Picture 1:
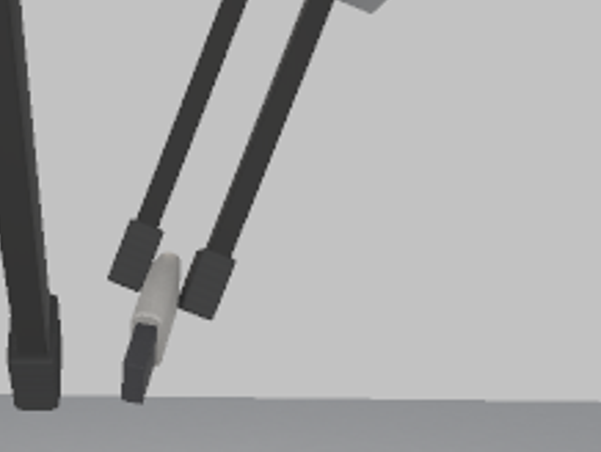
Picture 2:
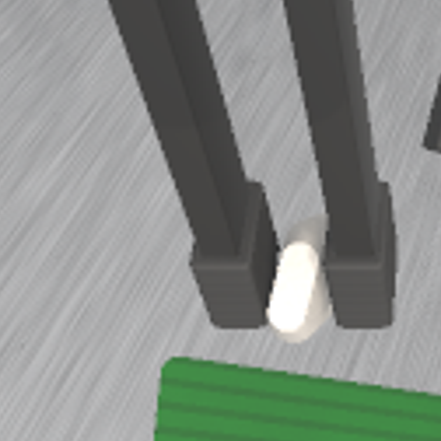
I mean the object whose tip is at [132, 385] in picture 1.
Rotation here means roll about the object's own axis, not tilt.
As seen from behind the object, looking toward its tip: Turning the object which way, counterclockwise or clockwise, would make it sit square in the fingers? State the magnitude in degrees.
15 degrees counterclockwise
